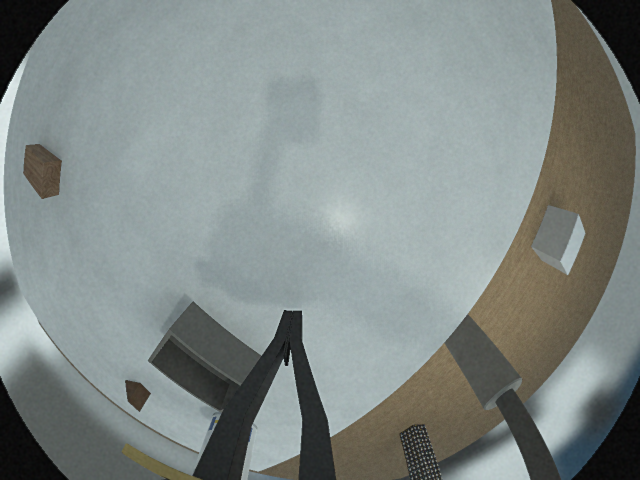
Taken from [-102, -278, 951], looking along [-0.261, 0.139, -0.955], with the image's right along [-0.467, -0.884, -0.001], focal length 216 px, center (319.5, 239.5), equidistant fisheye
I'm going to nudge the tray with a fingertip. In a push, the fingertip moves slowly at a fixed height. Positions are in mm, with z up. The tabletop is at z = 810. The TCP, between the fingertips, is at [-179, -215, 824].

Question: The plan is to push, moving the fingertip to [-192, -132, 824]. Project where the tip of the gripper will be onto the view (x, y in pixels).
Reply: [224, 353]

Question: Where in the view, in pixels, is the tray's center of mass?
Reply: [207, 361]

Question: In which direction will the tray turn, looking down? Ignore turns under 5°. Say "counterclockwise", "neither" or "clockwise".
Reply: neither

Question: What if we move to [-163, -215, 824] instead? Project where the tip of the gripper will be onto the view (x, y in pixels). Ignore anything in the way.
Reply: [281, 299]
